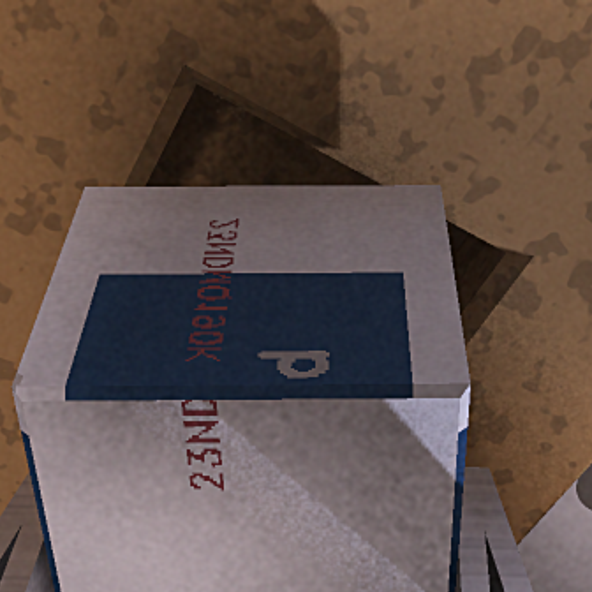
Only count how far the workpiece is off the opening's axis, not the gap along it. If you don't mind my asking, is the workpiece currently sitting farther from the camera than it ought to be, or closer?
closer

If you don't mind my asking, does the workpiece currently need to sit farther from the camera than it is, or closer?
farther

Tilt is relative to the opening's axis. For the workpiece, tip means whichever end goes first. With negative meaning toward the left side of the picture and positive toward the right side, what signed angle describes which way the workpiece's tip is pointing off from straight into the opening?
-2°

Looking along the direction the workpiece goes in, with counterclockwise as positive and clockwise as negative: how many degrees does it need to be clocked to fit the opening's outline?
-30°
